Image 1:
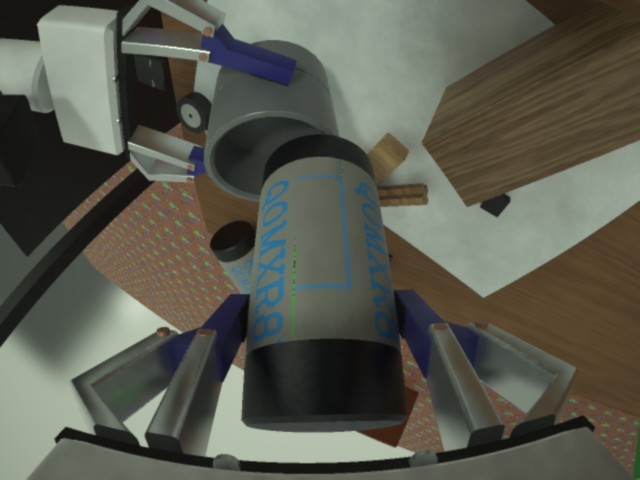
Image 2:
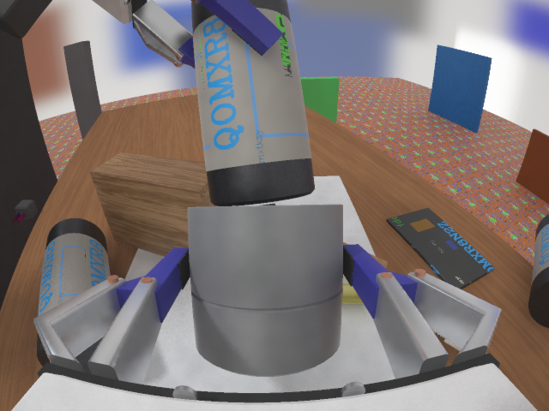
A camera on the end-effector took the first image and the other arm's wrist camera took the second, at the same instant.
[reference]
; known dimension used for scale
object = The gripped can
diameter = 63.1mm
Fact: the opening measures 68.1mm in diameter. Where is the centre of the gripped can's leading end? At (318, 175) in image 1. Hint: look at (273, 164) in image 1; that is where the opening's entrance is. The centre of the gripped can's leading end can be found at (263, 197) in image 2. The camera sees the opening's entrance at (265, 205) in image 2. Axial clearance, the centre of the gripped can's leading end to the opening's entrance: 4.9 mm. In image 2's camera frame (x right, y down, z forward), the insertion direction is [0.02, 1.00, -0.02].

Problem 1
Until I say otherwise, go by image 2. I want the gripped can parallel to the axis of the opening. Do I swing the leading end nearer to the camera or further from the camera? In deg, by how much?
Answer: 7.0 degrees nearer
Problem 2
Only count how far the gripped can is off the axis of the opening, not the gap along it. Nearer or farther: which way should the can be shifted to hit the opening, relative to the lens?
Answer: Nearer
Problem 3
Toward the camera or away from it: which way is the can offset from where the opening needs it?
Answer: Away
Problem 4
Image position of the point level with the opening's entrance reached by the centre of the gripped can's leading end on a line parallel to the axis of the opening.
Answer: (263, 206)
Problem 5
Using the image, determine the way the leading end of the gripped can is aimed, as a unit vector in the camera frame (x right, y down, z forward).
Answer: [0.12, 0.99, 0.10]
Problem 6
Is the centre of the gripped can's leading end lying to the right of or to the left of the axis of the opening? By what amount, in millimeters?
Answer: 1.1 mm left
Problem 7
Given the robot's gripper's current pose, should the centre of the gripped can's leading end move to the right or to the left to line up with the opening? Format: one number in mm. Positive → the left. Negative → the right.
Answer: -1.1
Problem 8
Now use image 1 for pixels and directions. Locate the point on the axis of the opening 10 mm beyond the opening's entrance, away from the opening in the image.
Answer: (273, 177)
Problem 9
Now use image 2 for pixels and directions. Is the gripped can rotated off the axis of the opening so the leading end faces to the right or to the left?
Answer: Right
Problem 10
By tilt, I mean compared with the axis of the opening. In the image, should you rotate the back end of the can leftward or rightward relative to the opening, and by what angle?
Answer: Rightward, 6.0°
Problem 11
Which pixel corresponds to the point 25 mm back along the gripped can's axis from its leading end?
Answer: (257, 156)
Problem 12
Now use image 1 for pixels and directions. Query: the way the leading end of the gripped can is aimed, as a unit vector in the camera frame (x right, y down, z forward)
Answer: [-0.01, -0.81, 0.59]
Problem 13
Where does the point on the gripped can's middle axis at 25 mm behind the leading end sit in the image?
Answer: (319, 208)
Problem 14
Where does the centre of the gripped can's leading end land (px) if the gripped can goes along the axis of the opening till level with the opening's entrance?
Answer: (317, 169)
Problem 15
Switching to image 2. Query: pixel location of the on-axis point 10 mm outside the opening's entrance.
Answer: (264, 186)
